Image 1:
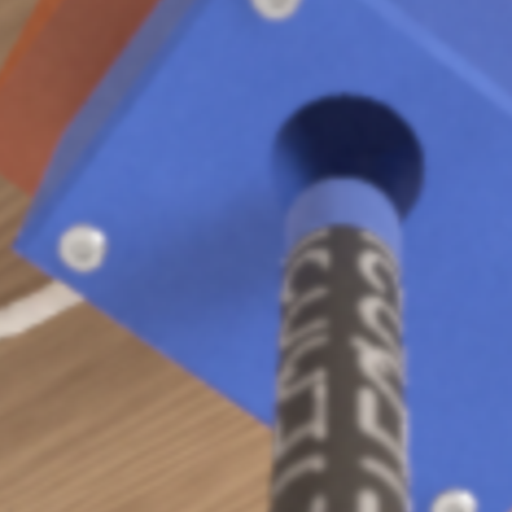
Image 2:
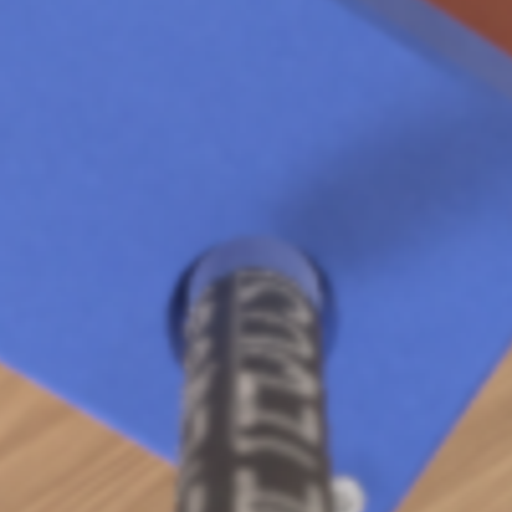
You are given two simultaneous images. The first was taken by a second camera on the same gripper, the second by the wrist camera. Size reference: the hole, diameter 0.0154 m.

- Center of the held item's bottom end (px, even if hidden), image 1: (342, 228)
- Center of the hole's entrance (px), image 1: (346, 168)
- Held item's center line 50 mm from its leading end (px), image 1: (339, 488)
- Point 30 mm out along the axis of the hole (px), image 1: (325, 298)
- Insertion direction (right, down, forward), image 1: [0.07, -0.54, 0.84]
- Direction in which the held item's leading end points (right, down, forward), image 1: [0.01, -0.56, 0.83]
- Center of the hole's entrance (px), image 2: (252, 321)
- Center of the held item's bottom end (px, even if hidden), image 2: (254, 294)
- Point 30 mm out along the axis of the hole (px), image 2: (275, 435)
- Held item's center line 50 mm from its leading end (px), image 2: (254, 494)
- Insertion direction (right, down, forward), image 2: [-0.06, -0.38, 0.92]
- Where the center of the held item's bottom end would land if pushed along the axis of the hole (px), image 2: (250, 277)
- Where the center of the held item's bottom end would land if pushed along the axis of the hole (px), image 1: (345, 207)
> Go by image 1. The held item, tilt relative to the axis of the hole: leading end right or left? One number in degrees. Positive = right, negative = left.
-4
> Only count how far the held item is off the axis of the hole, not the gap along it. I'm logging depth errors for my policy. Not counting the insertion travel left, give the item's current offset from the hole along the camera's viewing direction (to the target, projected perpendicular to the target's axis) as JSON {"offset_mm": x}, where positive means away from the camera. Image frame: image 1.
{"offset_mm": 4.0}
